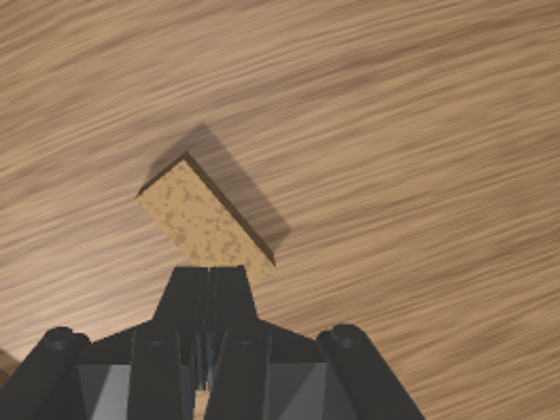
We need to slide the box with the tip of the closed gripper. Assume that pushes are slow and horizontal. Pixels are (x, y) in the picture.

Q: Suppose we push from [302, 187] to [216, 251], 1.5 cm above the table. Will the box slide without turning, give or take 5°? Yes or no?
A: No
